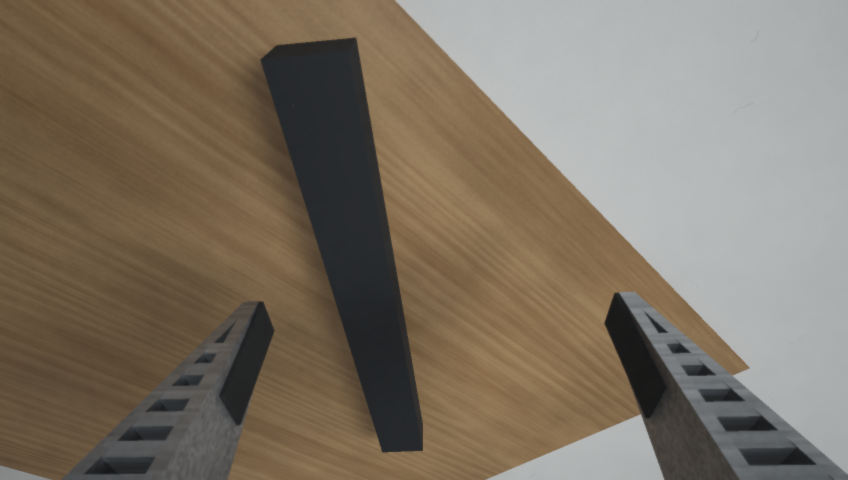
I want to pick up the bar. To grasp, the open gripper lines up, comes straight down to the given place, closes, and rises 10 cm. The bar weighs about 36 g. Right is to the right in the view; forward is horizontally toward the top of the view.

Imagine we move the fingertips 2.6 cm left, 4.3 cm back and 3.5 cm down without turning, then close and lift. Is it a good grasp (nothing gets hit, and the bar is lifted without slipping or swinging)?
Yes.

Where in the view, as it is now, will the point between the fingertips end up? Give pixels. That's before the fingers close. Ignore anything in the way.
(360, 321)

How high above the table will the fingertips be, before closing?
0.6 cm

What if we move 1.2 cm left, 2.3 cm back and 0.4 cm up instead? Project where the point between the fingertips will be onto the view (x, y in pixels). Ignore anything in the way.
(389, 387)

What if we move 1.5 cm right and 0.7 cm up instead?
(507, 339)

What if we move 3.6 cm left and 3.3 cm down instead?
(307, 225)

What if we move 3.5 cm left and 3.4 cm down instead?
(312, 223)
